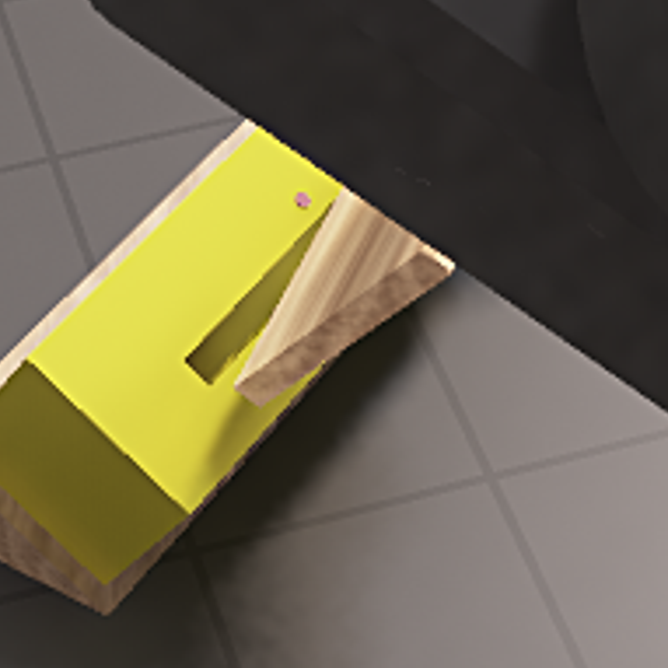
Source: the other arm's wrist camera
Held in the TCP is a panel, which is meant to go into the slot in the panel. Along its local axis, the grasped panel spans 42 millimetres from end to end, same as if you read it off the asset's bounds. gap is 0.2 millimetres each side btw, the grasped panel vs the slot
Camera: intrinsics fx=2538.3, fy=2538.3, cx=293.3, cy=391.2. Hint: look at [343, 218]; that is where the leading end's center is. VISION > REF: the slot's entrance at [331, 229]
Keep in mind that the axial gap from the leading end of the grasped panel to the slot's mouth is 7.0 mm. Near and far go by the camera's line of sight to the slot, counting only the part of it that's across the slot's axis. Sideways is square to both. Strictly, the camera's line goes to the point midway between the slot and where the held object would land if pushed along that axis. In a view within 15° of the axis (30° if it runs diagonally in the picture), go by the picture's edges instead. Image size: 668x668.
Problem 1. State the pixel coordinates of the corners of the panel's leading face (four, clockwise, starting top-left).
[419, 46], [443, 65], [259, 408], [231, 388]
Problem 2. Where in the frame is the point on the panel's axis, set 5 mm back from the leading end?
[363, 202]
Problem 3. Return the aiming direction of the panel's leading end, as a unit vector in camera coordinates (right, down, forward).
[-0.47, 0.33, 0.82]
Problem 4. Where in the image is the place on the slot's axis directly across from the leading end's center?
[356, 204]
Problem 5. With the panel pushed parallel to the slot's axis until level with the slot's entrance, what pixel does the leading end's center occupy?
[317, 243]
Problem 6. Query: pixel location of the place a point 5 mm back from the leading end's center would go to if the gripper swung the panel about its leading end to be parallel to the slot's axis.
[362, 200]
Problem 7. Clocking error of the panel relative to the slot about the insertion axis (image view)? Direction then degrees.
CCW 12 deg
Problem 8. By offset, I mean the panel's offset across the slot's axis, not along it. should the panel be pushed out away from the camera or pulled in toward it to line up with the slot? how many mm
pushed out away from the camera, 3 mm
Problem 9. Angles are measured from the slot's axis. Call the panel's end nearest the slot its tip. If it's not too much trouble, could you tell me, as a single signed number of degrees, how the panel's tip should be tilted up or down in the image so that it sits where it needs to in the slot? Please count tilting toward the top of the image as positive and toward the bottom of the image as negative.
-4°
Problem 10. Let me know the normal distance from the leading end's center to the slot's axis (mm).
3
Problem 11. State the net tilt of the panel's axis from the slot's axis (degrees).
4
